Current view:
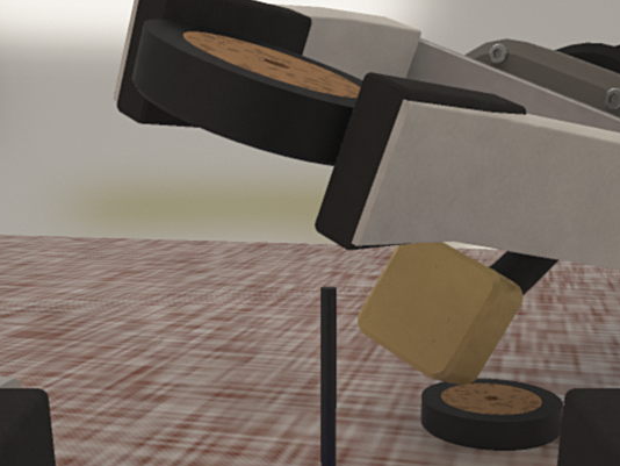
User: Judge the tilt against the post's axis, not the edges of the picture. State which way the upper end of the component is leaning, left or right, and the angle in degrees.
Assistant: Right, 18 degrees
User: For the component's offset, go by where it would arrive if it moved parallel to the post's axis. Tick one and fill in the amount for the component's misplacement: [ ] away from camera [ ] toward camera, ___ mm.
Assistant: Toward camera, 17 mm
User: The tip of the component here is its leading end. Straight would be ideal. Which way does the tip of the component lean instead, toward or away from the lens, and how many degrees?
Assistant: Away from the lens, 13°
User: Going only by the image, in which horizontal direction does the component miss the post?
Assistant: Leftward
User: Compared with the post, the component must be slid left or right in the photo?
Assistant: Right
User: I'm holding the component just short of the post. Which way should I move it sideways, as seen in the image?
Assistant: Right.
